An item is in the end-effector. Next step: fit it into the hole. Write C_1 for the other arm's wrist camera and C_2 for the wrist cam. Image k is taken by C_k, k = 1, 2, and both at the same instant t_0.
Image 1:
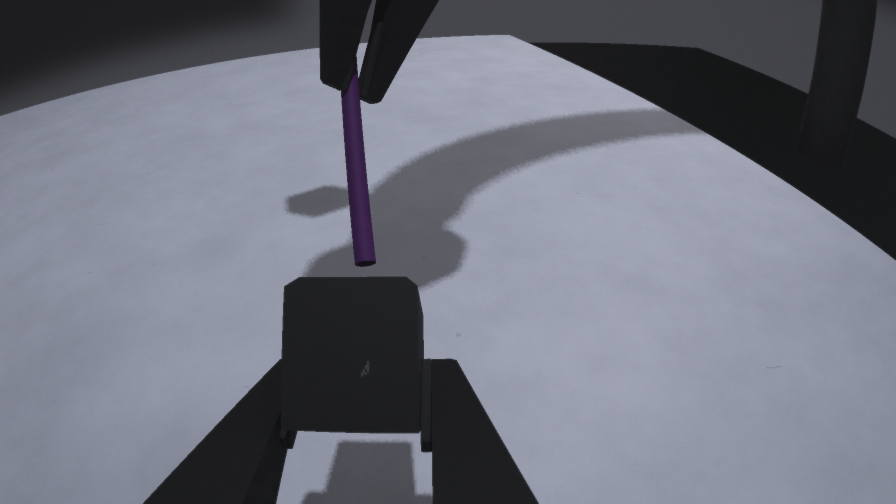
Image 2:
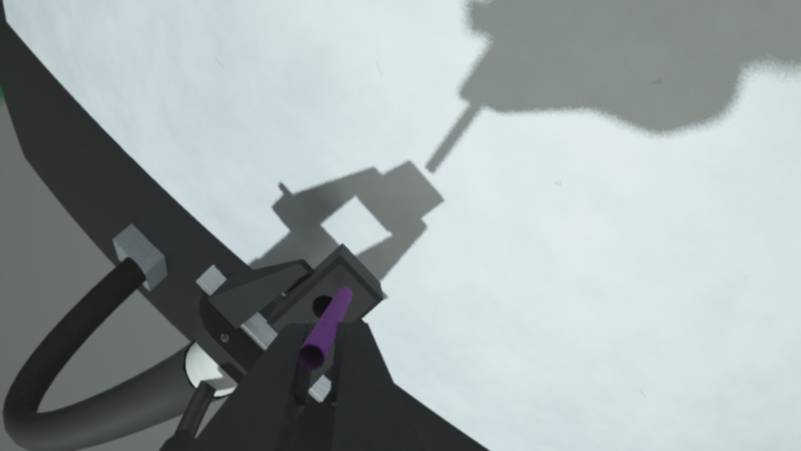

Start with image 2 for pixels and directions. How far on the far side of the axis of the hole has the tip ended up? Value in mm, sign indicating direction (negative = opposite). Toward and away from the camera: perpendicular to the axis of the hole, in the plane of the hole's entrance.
-11
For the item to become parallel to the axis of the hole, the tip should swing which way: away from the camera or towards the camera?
Towards
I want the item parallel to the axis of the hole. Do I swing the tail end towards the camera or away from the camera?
Away
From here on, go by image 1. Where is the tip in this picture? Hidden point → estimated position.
x=365, y=263
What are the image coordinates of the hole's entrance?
x=359, y=295
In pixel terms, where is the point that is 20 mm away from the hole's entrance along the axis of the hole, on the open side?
x=361, y=218
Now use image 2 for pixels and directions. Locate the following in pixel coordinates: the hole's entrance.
x=324, y=307
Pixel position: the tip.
x=345, y=294
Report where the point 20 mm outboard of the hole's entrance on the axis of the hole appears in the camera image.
x=321, y=323
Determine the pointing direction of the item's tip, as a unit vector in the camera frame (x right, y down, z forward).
[-0.03, -0.01, 1.00]
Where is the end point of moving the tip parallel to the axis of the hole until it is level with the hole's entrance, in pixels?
x=345, y=286
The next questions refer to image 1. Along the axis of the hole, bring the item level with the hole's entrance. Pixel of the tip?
x=364, y=303
